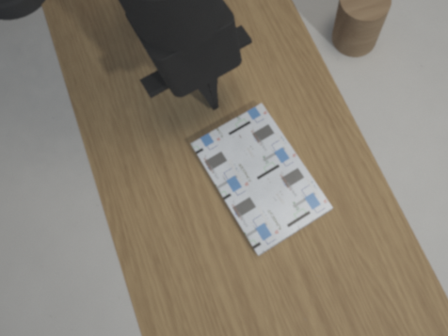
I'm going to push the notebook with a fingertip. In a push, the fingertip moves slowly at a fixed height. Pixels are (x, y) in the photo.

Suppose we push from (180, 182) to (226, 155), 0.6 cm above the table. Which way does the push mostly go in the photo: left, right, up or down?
right

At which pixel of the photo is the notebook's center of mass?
(260, 176)

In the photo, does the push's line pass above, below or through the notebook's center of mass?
Above it

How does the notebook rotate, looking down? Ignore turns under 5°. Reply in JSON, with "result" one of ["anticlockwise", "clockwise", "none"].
{"result": "clockwise"}
